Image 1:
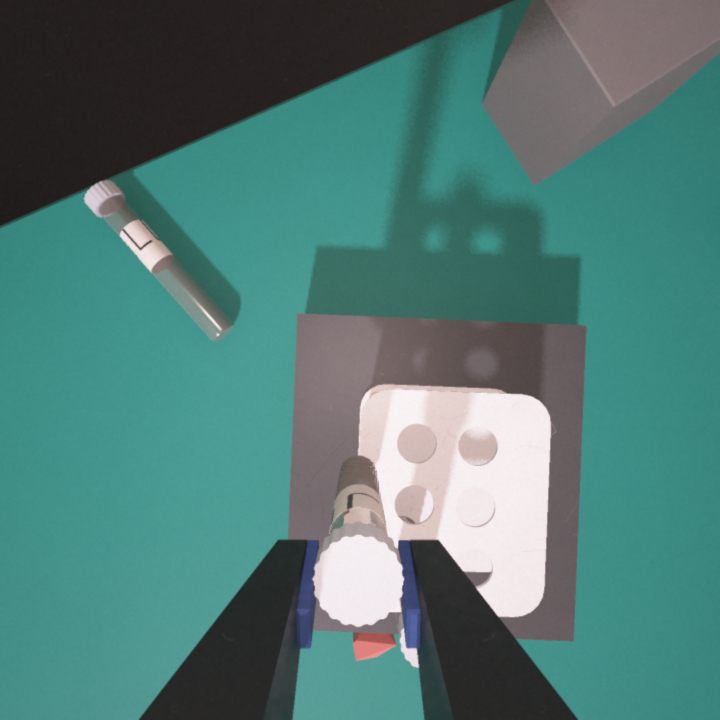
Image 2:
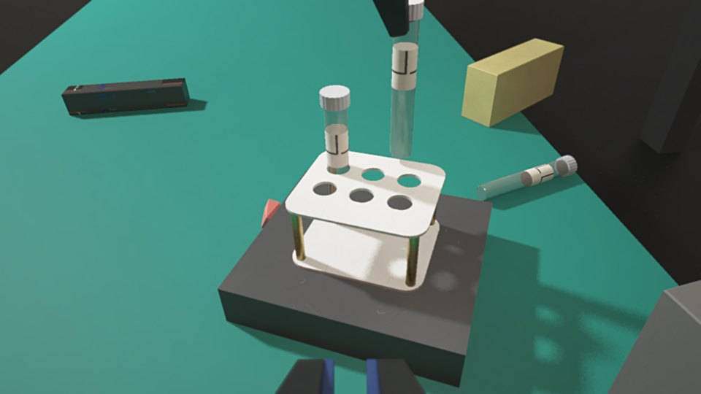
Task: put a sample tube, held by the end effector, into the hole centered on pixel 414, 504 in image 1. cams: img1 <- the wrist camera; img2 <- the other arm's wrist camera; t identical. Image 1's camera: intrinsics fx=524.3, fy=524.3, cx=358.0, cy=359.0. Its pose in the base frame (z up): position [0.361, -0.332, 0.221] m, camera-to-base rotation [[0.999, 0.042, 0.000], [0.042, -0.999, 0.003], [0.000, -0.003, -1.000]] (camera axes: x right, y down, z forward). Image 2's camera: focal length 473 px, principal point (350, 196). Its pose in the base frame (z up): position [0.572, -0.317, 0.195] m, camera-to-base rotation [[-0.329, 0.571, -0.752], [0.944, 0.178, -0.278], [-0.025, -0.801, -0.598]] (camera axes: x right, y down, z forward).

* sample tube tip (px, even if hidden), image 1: (358, 473)
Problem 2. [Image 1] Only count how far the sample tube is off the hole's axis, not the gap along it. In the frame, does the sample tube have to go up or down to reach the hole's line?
It has to go down in the frame.
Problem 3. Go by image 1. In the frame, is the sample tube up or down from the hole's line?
It's up from the line in the frame.
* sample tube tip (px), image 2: (400, 153)
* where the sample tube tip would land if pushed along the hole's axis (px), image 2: (400, 159)
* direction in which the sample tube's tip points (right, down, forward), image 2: [0.03, 0.80, 0.60]
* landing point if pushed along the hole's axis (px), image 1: (358, 470)
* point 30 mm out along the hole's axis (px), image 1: (427, 537)
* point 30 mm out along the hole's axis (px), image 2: (373, 121)
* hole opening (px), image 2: (373, 174)
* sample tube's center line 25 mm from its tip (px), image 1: (358, 494)
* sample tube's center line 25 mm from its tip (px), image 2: (402, 110)
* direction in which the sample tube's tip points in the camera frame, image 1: [0.00, 0.00, 1.00]
